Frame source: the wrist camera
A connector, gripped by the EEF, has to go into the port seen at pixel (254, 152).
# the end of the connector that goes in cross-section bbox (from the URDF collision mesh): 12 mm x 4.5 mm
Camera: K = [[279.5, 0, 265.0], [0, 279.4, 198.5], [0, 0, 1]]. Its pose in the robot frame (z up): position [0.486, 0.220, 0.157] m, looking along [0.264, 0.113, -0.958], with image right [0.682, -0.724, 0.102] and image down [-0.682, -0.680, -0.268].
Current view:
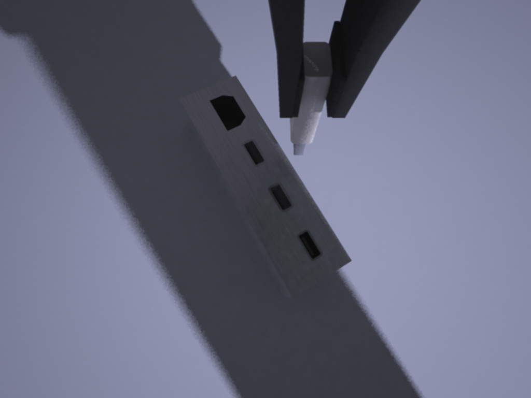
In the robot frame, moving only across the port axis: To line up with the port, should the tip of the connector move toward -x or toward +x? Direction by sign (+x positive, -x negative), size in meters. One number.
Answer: -0.0138
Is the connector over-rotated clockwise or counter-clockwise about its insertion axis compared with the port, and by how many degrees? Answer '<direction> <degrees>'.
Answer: clockwise 30
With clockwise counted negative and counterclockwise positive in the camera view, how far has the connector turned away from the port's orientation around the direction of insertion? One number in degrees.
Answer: -30°
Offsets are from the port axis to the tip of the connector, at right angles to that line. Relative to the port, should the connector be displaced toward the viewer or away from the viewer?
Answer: Toward the viewer
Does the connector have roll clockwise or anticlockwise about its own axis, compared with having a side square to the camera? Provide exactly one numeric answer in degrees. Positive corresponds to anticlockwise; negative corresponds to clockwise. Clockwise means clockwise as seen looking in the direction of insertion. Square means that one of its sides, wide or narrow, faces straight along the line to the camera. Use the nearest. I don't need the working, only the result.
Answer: 13
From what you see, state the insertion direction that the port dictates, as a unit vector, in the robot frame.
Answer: [0.00, 0.00, -1.00]
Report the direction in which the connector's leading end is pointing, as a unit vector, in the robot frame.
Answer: [0.03, -0.11, -0.99]
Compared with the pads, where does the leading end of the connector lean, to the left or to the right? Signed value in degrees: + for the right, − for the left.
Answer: 0
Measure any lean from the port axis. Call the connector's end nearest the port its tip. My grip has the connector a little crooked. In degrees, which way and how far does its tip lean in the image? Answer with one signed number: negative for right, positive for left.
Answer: -6°
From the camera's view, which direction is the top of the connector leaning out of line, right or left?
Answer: Left
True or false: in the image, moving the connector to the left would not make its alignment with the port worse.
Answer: True
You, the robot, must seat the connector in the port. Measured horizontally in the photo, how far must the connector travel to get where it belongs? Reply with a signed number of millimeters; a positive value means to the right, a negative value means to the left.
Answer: -19.3 mm
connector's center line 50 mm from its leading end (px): [316, 61]
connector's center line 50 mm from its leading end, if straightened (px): [333, 68]
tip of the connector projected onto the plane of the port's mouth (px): [293, 154]
